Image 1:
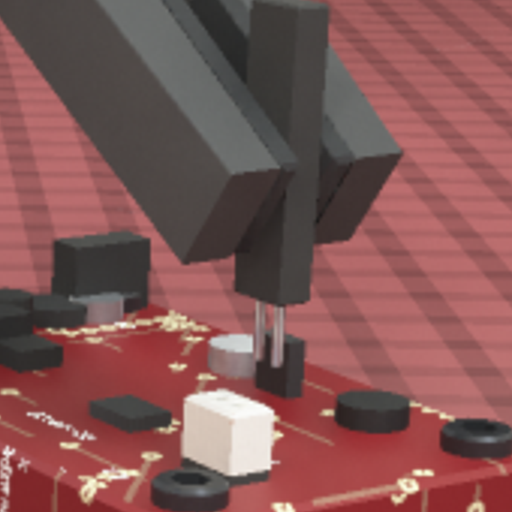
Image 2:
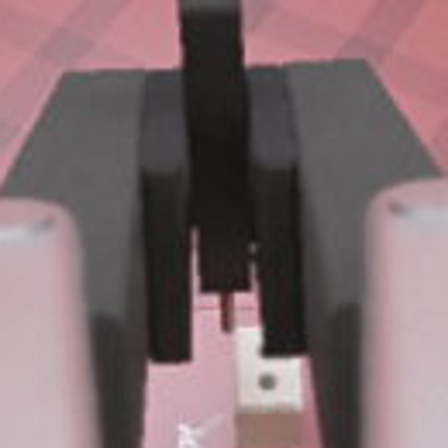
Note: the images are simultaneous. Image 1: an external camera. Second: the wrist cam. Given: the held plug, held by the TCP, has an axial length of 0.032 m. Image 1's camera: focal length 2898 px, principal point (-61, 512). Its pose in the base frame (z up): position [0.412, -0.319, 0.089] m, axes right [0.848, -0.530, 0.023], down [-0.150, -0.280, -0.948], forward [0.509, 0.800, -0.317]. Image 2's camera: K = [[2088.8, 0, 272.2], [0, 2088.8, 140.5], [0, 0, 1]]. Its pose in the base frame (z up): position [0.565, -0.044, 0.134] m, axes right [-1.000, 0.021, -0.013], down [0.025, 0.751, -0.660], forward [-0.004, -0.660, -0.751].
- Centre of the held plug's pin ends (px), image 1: (267, 361)
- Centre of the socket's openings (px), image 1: (229, 401)
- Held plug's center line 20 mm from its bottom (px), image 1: (281, 136)
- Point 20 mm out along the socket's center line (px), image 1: (241, 177)
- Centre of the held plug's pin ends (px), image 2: (227, 312)
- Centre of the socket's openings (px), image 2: (267, 365)
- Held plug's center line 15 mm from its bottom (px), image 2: (219, 166)
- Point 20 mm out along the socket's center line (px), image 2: (262, 174)
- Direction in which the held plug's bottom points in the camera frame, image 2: [0.02, 0.66, 0.75]
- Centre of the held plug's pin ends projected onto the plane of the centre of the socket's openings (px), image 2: (229, 344)
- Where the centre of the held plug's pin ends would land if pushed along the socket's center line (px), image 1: (264, 402)

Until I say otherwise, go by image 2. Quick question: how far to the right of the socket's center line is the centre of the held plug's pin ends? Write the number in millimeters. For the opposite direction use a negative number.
-2.5

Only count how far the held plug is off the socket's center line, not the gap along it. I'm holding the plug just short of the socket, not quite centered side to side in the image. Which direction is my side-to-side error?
Leftward.

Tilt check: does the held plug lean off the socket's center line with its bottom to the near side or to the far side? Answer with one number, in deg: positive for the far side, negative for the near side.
0.0

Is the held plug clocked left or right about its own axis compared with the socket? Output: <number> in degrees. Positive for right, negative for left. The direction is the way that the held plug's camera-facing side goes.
1.7

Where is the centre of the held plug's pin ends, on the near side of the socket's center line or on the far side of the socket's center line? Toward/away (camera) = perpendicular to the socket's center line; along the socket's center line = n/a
Far side
